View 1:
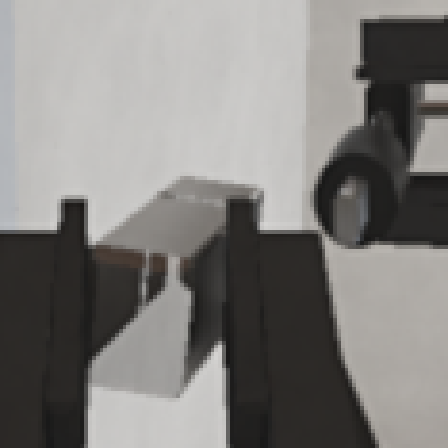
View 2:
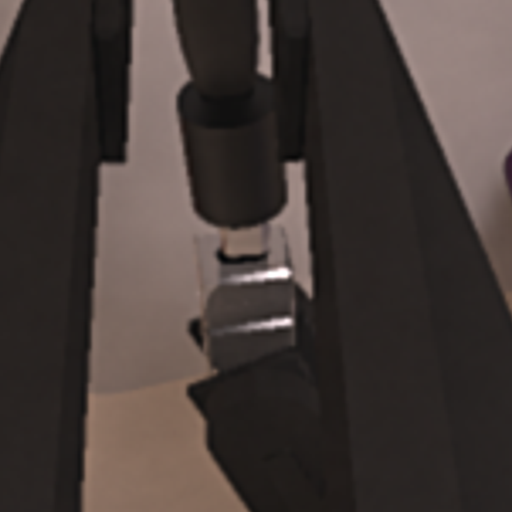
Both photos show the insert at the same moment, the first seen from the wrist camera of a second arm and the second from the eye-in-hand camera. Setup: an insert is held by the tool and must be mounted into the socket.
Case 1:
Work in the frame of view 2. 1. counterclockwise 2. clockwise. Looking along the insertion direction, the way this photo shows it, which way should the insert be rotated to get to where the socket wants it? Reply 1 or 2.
1

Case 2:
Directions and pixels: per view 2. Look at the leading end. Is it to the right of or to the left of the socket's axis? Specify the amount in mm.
Right, 0.3 mm

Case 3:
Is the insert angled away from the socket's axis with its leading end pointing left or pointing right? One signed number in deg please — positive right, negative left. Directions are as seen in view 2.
3

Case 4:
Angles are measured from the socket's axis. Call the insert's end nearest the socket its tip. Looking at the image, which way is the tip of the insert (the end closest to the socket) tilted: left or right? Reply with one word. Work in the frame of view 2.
right

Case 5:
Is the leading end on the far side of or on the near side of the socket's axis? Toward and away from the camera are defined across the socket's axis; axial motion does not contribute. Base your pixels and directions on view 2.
Near side

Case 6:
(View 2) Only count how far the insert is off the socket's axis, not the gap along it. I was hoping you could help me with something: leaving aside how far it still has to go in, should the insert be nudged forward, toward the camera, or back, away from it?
back
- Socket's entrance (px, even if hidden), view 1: (216, 239)
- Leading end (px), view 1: (346, 220)
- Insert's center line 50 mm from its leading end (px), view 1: (399, 102)
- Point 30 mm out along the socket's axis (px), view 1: (285, 167)
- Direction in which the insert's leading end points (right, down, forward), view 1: [-0.22, 0.19, -0.96]
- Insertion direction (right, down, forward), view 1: [-0.24, 0.15, -0.96]
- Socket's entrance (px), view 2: (242, 252)
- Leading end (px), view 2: (246, 246)
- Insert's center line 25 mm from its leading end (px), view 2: (218, 28)
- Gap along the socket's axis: 10.5 mm
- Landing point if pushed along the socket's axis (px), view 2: (250, 319)
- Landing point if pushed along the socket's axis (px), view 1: (326, 250)
